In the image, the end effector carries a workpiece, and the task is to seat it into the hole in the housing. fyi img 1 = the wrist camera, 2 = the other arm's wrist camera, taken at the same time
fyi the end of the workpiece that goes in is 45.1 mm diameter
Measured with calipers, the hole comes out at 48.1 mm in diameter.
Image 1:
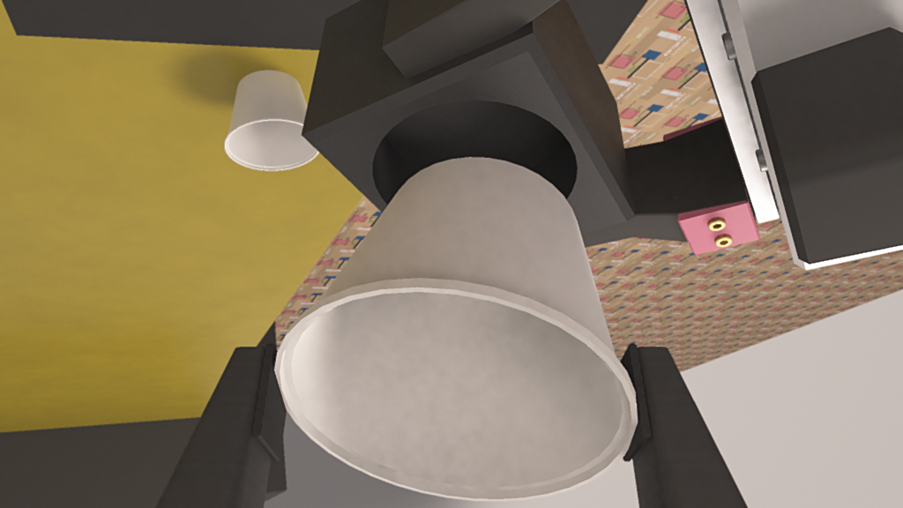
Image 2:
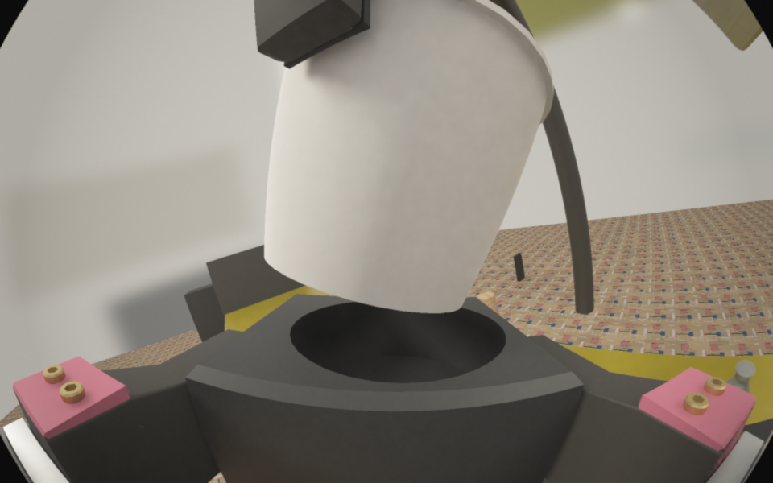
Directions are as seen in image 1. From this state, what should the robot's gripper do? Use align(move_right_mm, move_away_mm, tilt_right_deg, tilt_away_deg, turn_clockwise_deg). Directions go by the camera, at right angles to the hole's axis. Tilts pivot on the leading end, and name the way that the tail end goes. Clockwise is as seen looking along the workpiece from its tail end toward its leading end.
align(-1.9, -7.9, 7, 12, 0)
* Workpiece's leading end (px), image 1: (482, 236)
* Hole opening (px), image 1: (474, 177)
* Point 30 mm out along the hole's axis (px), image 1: (473, 285)
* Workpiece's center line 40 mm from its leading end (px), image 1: (457, 373)
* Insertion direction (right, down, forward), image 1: [0.03, -0.82, 0.57]
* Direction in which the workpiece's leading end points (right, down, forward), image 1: [0.15, -0.68, 0.71]
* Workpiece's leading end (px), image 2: (364, 275)
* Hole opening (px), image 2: (398, 326)
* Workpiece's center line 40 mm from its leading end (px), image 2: (407, 112)
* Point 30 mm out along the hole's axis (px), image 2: (401, 192)
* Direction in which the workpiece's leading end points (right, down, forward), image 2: [-0.25, 0.97, 0.03]
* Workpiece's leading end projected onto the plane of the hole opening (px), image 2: (364, 322)
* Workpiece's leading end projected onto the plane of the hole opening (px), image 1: (482, 199)
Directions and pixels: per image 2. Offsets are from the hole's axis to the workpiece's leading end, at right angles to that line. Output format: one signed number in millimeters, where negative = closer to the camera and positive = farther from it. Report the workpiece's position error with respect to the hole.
2.2
